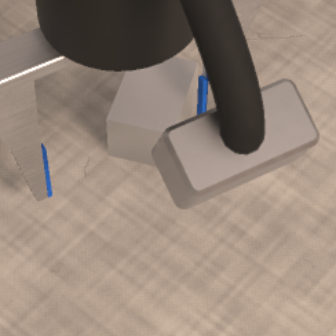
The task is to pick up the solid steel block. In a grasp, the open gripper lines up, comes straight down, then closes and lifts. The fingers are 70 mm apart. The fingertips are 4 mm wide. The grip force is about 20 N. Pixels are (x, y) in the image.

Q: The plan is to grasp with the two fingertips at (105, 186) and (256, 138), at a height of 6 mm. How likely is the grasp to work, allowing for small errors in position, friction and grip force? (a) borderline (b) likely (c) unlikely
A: c
